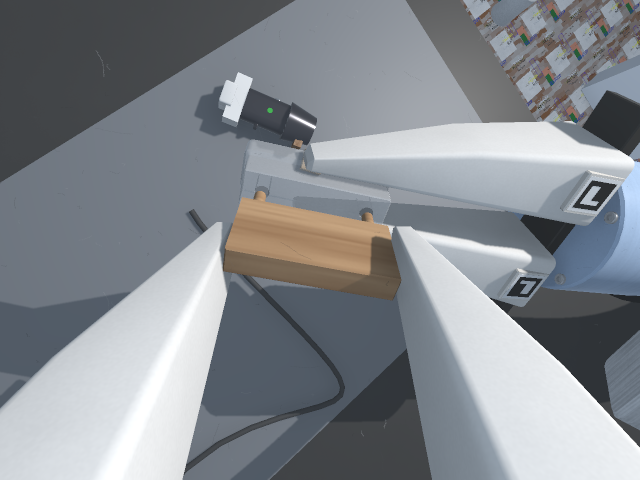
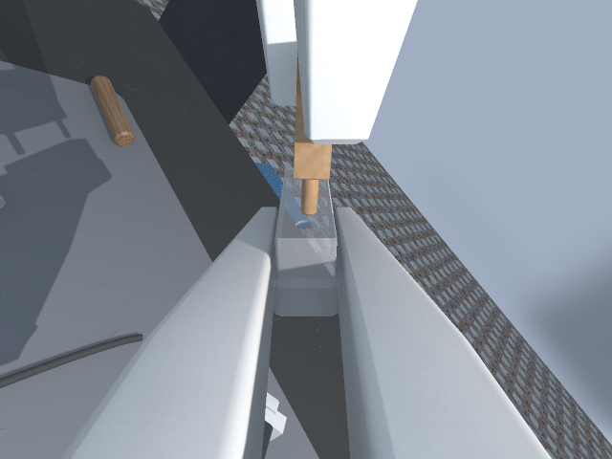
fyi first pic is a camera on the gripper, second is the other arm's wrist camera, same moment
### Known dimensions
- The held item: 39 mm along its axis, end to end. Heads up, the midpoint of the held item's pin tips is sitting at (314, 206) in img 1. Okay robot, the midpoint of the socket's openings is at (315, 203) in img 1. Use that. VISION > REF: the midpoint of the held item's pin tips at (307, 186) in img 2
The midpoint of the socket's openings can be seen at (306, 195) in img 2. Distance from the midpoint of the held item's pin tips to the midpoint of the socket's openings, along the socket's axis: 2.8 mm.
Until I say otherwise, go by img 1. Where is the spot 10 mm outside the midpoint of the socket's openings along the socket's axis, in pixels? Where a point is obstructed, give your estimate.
(315, 218)

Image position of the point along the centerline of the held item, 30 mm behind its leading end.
(313, 256)

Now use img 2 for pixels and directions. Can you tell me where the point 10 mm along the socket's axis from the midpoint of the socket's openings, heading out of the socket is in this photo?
(306, 163)

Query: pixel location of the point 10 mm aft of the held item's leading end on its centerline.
(308, 154)

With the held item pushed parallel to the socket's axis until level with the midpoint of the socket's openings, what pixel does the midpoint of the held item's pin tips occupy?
(307, 195)

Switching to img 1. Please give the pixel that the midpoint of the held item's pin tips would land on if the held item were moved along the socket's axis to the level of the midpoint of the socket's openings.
(314, 202)

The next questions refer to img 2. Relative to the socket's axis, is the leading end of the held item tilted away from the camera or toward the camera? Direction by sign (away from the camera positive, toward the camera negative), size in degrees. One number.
-1

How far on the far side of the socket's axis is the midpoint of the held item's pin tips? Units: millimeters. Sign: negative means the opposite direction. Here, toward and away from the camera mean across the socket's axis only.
0.3

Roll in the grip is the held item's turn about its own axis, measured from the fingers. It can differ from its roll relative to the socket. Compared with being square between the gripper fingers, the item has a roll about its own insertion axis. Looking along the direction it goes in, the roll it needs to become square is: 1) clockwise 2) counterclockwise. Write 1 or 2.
2

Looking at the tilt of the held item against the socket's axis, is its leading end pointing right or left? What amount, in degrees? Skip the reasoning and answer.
left, 3°

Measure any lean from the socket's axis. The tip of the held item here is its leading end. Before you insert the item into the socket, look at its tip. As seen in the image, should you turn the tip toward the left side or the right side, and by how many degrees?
The right side, 3 degrees

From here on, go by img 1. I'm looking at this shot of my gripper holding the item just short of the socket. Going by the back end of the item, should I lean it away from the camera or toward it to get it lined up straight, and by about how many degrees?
Away from the camera, 3°
